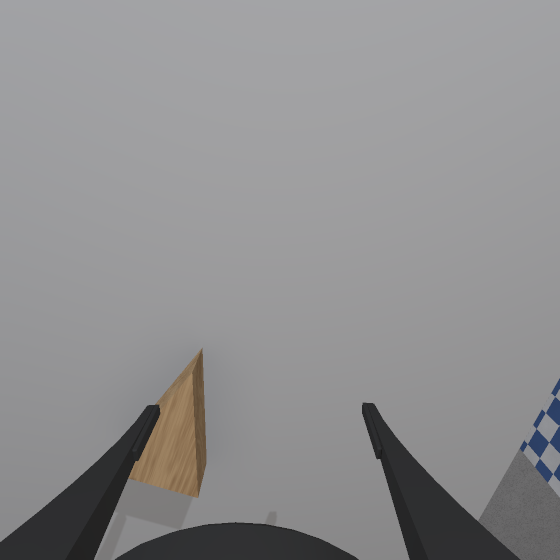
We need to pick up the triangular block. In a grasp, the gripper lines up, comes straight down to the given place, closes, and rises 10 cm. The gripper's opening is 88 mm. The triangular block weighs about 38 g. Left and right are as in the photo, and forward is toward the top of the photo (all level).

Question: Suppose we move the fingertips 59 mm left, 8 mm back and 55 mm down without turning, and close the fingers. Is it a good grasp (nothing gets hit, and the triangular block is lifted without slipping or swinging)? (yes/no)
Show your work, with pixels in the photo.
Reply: Open fingertips: (88, 361) and (240, 360)
Their height above the table: 10 mm
Way in: clear.
The fingers overlap it by 18 mm from their tips.
Width at the pads: 3 mm
Once gripped, the pads press on it about 20° from head-on.
Weight: about 38 g
Center of mass: (172, 433), 51 mm horizontally from the middle of where it's gripped
The pads can hold that.
Answer: yes

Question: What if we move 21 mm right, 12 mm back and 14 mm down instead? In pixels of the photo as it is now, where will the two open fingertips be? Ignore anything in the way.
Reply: (215, 411) and (398, 409)

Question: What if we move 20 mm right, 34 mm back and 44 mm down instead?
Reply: (223, 412) and (378, 411)

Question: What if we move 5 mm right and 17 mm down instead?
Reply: (180, 386) and (364, 385)
